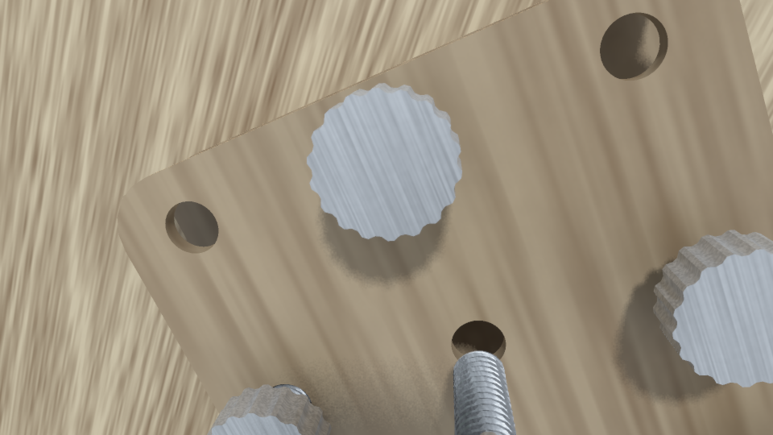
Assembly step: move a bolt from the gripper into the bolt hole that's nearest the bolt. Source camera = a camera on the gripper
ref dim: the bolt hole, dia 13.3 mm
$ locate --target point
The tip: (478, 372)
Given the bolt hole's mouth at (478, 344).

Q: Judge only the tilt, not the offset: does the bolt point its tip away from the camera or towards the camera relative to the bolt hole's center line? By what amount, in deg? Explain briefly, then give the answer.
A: If it were straight, the bolt would be seen about 33° from end-on
It's seen about 33° from end-on
Its tail end leans 33 - 33 = 0°
=> 0°
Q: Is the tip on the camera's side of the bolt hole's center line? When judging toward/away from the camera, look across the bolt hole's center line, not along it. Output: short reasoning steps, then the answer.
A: Tip at (478, 372), bolt hole at (478, 344)
Gap along the axis ≈ 9.9 mm
Pushed straight in, it lands at (476, 349)
Its miss has a component of 4.7 px away from the camera
Scale that way ≈ 3.62 px/mm
Offset = 4.7 / 3.62 = 1.3 mm
=> No
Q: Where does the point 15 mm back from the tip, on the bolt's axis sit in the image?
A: (482, 413)
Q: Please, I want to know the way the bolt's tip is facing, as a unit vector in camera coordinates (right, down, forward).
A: [0.10, -0.30, 0.95]
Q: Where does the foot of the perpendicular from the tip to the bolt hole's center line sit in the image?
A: (480, 367)
